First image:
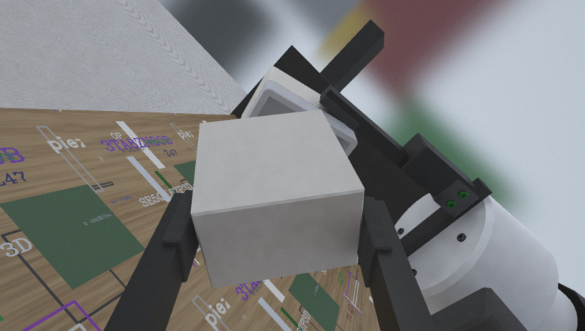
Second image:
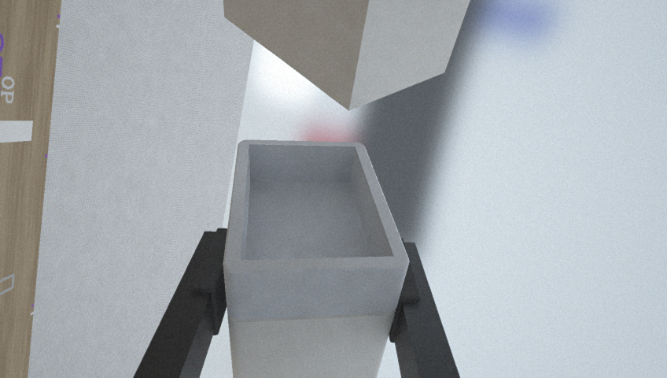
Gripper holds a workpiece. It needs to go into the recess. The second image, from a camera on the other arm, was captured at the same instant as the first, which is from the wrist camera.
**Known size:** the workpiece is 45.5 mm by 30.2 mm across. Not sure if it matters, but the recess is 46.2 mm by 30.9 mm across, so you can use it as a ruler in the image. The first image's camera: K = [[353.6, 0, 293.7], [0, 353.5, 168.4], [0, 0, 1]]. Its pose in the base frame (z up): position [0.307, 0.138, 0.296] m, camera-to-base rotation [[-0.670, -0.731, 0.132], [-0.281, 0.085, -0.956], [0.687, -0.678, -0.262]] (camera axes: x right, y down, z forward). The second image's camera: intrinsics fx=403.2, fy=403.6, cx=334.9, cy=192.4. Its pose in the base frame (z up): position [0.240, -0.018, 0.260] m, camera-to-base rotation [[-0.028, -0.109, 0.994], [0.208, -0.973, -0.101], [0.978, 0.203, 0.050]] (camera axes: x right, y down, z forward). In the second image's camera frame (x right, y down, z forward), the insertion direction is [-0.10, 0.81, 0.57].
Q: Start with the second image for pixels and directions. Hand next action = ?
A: Tilt the workpiece's rear end 2° to the left and 10° away from the viewer, pivoting on its leading end. Turn it 35° clockwise, as seen from its rear end. Move the workpiece 2.2 mm to the left and 17.5 mm toward the viewer. Then push it straight in.
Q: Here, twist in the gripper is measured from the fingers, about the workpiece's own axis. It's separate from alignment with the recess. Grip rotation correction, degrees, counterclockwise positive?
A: -6°
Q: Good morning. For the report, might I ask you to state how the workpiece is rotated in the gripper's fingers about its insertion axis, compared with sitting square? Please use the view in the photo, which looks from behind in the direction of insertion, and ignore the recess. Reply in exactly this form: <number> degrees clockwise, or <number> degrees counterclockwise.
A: 6 degrees counterclockwise
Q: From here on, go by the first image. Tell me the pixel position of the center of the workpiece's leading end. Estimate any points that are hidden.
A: (265, 149)
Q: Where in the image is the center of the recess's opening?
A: (294, 145)
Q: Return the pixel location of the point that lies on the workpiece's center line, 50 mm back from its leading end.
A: (283, 240)
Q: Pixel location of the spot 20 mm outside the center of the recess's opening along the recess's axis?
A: (294, 165)
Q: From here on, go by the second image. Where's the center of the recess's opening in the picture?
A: (309, 191)
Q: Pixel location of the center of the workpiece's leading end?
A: (331, 46)
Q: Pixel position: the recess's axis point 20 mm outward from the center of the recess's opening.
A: (315, 115)
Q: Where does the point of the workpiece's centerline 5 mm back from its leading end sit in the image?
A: (333, 25)
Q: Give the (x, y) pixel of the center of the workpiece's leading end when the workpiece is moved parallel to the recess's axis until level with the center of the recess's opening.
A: (321, 156)
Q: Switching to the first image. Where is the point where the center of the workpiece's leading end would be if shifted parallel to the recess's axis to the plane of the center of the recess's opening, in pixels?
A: (269, 121)
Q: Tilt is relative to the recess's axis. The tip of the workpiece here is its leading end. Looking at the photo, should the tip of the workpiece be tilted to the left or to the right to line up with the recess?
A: To the right.
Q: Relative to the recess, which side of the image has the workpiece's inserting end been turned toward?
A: Left
